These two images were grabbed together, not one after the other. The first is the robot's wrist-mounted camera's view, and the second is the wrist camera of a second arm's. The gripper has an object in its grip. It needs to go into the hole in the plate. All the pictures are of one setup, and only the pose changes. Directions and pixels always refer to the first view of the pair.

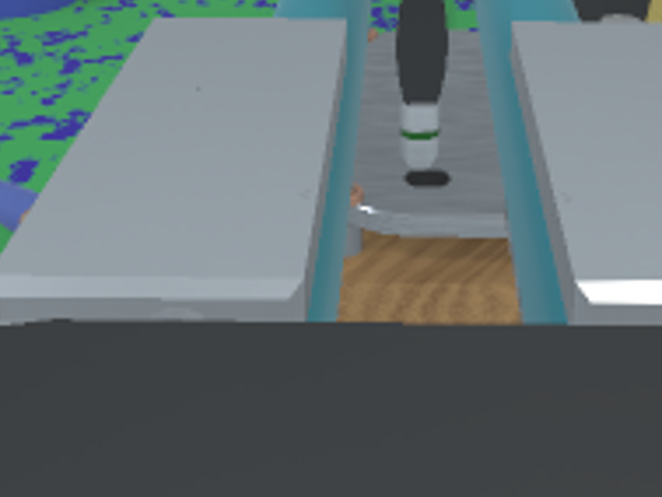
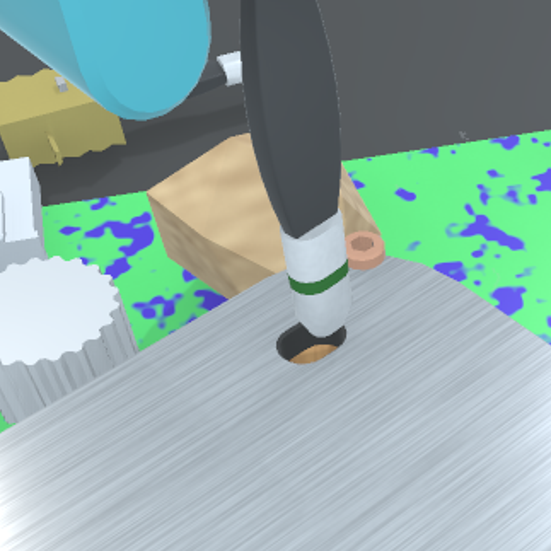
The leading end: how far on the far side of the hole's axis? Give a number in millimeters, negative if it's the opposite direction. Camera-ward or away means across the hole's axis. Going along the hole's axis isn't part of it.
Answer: 1.3

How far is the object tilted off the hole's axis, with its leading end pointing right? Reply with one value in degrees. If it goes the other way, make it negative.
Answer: 0
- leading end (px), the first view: (419, 164)
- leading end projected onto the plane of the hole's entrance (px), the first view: (419, 174)

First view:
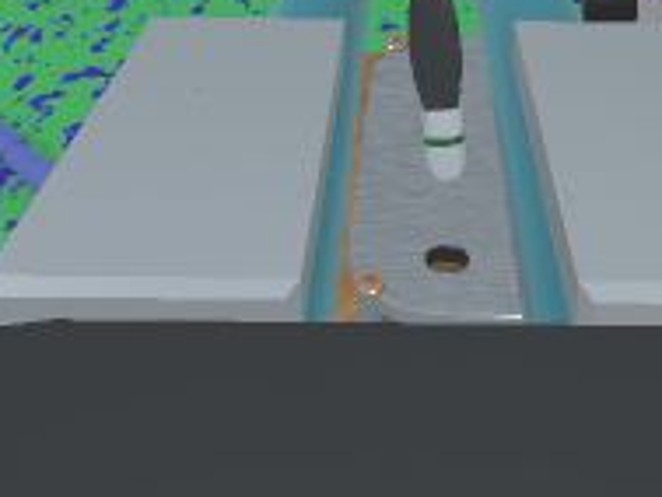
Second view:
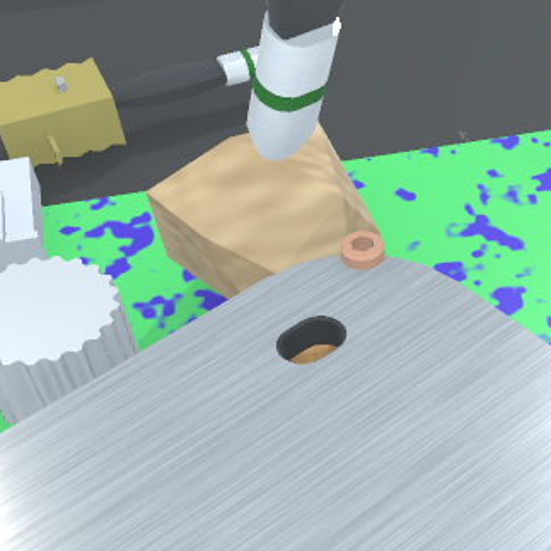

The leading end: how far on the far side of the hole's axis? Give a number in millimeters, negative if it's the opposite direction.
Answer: -1.4

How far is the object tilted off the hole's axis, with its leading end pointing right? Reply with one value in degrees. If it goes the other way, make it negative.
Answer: 6
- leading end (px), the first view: (448, 175)
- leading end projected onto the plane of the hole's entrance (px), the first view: (446, 264)

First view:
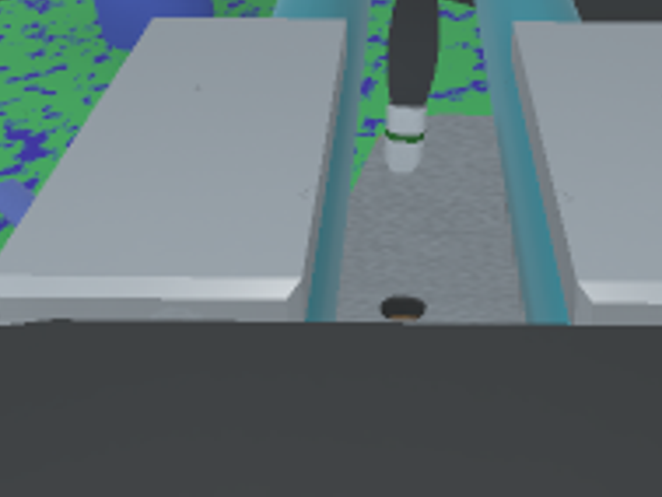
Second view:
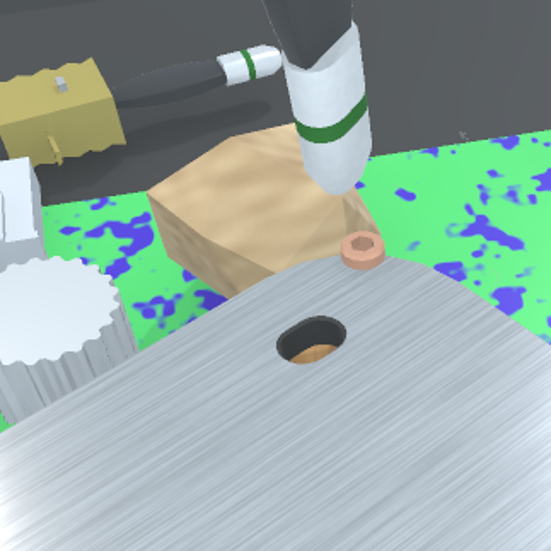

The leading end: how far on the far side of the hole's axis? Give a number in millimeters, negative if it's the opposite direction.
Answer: 8.0

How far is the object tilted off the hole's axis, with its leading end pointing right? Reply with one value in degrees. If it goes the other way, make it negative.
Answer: -9
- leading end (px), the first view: (401, 169)
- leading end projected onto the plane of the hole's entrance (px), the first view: (410, 279)

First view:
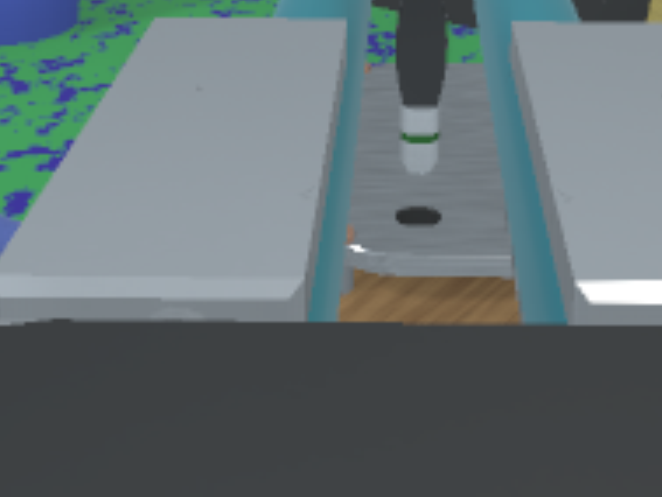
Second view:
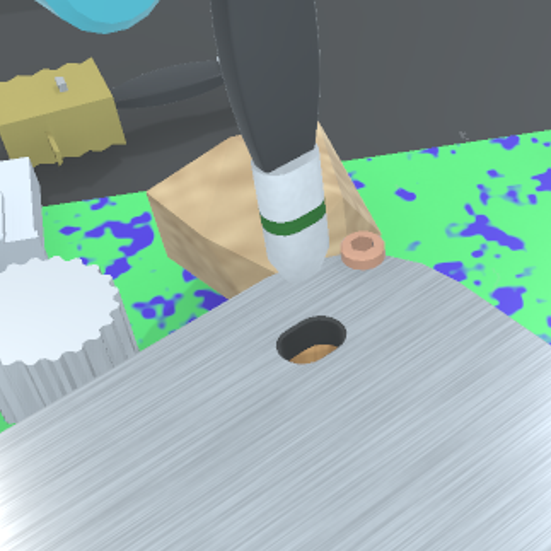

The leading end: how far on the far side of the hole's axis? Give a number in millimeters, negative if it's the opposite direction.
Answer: 0.0

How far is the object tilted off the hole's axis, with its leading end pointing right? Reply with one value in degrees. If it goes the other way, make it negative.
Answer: 0
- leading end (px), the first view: (419, 169)
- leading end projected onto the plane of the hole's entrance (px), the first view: (418, 216)
